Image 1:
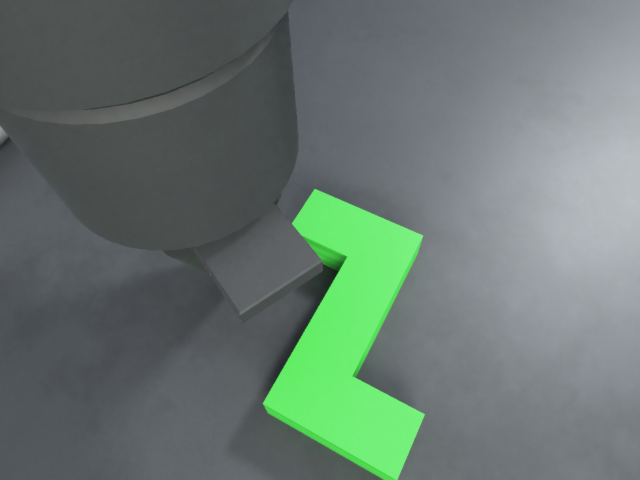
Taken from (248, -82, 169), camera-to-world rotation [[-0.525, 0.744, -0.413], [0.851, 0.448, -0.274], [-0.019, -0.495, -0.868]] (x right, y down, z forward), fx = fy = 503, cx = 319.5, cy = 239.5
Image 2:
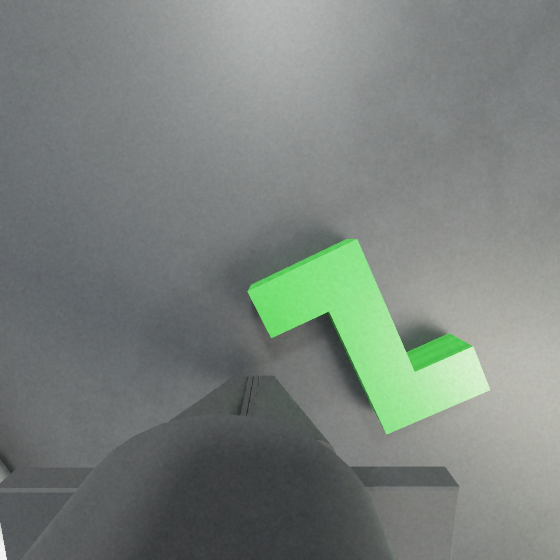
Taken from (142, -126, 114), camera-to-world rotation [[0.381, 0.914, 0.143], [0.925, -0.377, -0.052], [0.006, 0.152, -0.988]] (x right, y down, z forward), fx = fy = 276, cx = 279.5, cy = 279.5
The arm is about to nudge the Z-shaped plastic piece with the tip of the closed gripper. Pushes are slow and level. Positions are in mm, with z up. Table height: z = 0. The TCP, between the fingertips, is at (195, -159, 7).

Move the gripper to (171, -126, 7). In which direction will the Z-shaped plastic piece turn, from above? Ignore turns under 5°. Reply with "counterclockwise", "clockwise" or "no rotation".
clockwise

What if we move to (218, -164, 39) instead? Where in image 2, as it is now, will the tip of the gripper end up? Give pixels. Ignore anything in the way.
(259, 507)
